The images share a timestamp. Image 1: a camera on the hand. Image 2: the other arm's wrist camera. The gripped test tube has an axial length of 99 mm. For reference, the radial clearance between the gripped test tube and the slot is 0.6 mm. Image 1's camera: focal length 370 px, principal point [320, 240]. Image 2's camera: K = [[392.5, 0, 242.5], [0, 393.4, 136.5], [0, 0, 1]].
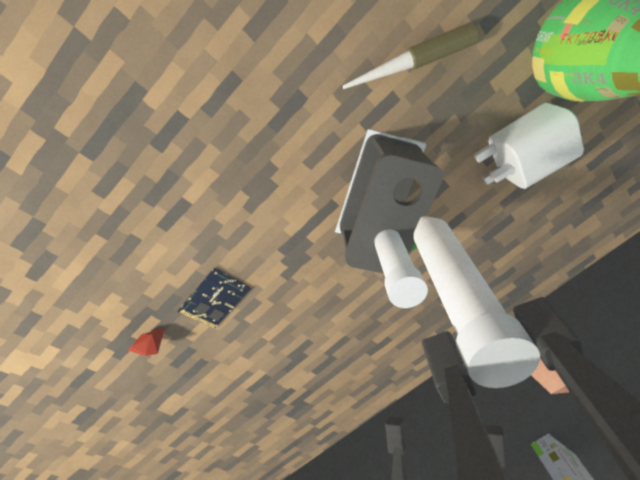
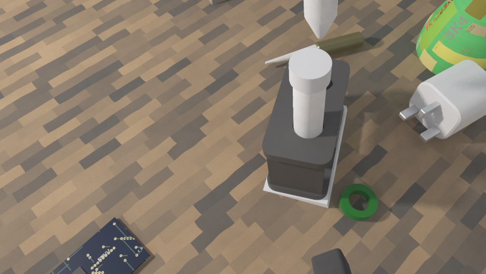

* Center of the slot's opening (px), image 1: [408, 192]
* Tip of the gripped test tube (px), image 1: [423, 220]
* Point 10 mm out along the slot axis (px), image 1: [412, 198]
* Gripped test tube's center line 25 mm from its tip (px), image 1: [436, 243]
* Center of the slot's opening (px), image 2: [319, 80]
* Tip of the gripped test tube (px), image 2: [320, 36]
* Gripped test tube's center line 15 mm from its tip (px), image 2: [320, 15]
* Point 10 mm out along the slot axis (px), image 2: [320, 69]
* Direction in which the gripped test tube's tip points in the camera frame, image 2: [0.16, 0.55, 0.82]
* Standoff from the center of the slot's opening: 38.5 mm
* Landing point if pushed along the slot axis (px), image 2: [317, 80]
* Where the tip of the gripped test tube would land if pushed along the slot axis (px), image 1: [406, 192]

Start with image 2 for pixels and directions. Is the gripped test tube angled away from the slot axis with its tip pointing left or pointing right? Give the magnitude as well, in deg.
2.5° right

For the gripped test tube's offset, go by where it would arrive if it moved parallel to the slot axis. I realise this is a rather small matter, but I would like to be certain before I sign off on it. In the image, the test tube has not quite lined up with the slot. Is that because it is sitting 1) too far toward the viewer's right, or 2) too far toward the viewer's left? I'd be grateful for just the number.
2

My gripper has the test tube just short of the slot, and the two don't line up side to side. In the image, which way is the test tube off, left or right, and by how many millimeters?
Left, 1.0 mm
